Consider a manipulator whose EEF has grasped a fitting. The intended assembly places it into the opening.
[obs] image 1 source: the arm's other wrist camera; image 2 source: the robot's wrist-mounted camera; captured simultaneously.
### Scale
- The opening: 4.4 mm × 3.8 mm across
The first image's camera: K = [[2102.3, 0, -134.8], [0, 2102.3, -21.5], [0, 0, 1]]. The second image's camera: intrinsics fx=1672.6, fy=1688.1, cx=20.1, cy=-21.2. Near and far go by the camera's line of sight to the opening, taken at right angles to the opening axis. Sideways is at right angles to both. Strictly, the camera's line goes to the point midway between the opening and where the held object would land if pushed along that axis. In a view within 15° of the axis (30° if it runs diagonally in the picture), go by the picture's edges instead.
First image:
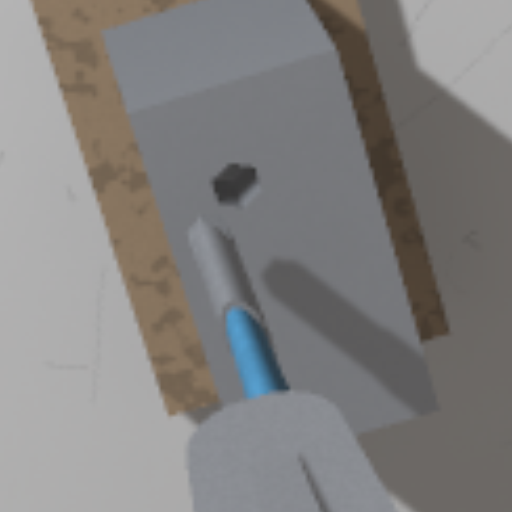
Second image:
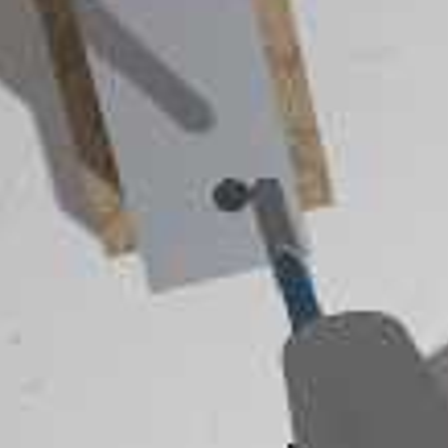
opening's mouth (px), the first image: (236, 185)
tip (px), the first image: (209, 233)
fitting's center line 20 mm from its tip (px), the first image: (251, 348)
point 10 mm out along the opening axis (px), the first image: (257, 236)
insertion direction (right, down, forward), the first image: [0.00, -0.31, 0.95]
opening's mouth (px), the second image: (231, 195)
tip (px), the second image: (265, 191)
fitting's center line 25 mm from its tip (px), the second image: (304, 312)
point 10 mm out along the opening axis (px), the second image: (243, 238)
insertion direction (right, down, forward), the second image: [0.00, -0.31, 0.95]
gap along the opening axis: 4 mm
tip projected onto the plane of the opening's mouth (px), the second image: (260, 175)
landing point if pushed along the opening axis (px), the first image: (201, 213)

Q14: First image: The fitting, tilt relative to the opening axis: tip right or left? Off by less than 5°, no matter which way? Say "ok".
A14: ok

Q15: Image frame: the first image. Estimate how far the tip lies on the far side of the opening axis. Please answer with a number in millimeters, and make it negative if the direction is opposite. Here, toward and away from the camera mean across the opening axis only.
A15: +1

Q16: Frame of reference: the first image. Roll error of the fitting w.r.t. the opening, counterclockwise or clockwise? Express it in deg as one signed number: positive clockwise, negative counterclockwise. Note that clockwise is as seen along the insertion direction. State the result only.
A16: -7

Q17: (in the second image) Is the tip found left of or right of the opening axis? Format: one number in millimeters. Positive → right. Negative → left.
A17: +4

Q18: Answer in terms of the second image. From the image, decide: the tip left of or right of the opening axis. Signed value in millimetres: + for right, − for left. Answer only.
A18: +4
